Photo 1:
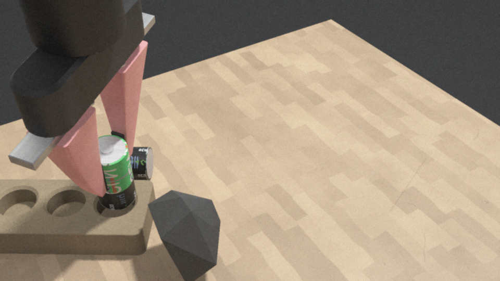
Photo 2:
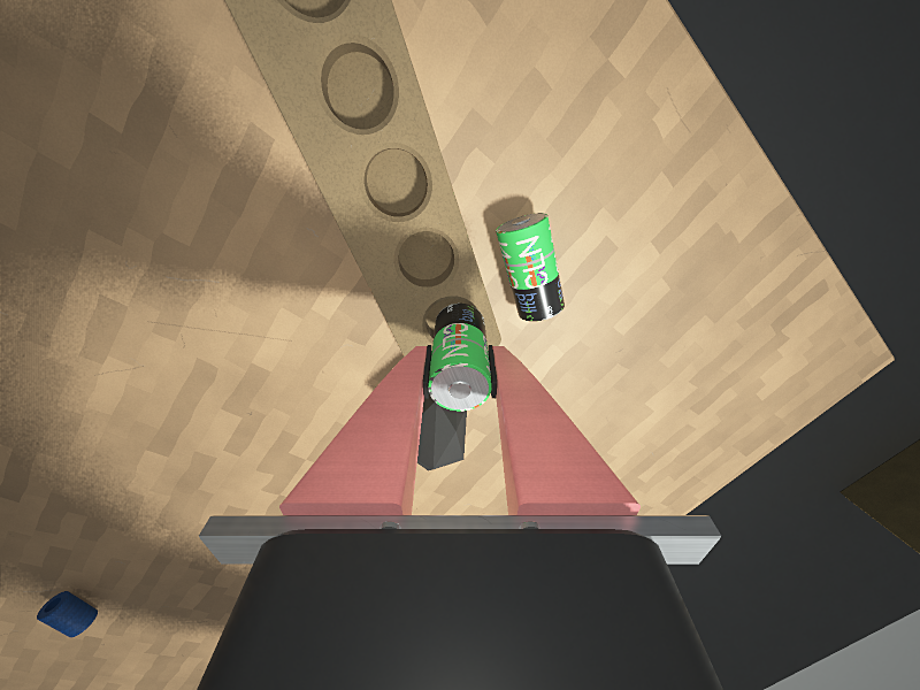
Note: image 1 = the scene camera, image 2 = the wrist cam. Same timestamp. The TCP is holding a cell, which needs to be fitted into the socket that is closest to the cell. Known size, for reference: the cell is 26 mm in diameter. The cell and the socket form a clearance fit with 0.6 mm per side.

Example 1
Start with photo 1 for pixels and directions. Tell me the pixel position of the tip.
(117, 195)
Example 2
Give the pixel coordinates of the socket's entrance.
(115, 201)
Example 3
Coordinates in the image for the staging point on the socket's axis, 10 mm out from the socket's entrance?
(113, 191)
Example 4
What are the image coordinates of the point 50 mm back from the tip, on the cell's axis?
(107, 149)
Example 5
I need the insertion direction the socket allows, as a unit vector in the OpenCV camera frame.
[0.03, 0.78, 0.63]
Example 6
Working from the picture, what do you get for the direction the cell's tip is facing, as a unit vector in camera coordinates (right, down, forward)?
[-0.03, 0.66, 0.75]
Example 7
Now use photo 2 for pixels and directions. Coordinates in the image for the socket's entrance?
(451, 323)
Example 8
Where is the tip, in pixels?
(459, 324)
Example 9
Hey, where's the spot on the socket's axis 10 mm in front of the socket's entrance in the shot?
(454, 332)
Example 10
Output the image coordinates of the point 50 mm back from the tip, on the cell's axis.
(459, 388)
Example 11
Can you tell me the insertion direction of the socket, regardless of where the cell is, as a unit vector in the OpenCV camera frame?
[-0.14, -0.46, 0.87]
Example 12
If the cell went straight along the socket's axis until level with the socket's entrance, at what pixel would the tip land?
(459, 323)
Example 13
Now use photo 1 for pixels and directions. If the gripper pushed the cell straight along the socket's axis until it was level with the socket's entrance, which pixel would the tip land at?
(118, 197)
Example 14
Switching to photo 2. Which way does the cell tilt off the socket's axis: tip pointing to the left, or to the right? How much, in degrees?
right, 9.4 degrees
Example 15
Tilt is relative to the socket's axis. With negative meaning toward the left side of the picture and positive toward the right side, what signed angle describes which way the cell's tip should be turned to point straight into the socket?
-9.4°
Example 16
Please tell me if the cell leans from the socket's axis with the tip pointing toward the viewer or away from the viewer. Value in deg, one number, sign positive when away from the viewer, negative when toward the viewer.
-4.5
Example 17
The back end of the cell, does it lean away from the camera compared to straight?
Yes
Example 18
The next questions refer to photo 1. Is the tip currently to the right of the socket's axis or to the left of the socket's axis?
right
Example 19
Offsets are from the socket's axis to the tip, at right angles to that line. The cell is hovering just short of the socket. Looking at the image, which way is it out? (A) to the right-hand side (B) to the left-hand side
A
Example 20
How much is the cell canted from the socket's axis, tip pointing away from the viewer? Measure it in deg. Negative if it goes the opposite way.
10.4
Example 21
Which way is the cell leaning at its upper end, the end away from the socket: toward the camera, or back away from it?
Toward the camera
